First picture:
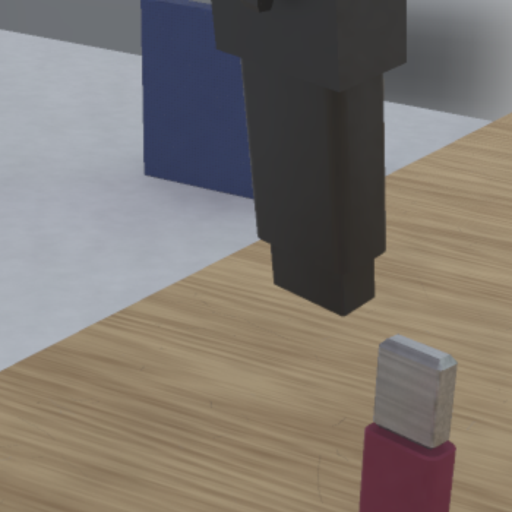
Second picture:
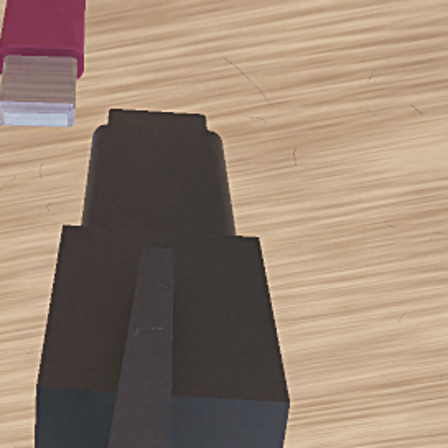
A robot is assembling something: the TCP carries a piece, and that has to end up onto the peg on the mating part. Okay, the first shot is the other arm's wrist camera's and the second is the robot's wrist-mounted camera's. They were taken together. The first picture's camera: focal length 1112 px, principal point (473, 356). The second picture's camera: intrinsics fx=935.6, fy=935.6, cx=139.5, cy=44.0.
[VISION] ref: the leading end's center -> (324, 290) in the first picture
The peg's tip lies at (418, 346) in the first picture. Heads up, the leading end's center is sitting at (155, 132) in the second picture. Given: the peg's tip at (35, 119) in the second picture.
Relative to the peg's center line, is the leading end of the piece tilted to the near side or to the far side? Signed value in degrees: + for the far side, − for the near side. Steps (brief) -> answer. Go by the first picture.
If it were straight, the piece would be seen about 68° from end-on
It's seen about 57° from end-on
Its rear end leans 68 - 57 = 11° to the near side, so its leading end points to the far side
Answer: 11
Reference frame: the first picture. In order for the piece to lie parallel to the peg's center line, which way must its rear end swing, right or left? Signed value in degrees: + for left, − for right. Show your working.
Leading end at (324, 290)
50 mm back along its center line: (312, 81)
If it were straight, that would be at (335, 68)
The difference has a component of 19.9 px left
At about 4.92 px/mm, that's 19.9 / 4.92 = 4.0 mm
Its rear end leans asin(4.0 / 50) = 5° that way, so its leading end points right
Answer: -5
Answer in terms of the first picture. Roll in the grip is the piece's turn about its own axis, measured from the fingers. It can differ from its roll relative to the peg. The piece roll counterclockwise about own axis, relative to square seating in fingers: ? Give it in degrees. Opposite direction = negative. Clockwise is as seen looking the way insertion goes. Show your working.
Across its leading end, its midline runs from (289, 274) to (360, 307)
Square in the fingers, that would run from (289, 274) to (360, 307)
So it's rolled about 0°
Answer: 0
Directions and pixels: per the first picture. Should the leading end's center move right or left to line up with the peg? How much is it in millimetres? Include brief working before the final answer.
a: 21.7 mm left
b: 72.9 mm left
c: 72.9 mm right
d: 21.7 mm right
Leading end at (324, 290), peg at (418, 346)
Gap along the axis ≈ 4.7 mm
Pushed straight on, it lands at (323, 309)
Its miss has a component of 97.6 px left
Scale that way ≈ 4.49 px/mm
Offset = 97.6 / 4.49 = 21.7 mm
Answer: d
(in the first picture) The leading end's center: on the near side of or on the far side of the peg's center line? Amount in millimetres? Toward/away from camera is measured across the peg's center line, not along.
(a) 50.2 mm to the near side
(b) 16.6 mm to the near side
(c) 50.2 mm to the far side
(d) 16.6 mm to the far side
d
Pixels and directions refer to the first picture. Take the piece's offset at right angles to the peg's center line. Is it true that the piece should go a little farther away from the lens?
No
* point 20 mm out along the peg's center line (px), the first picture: (426, 259)
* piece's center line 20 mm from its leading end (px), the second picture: (156, 176)
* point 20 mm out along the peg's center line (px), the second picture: (30, 177)
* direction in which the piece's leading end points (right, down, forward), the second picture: [0.01, -0.37, 0.93]
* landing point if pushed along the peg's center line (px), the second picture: (154, 120)
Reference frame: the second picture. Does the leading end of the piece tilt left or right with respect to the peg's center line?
right
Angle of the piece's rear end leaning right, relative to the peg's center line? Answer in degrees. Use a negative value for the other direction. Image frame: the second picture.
-3
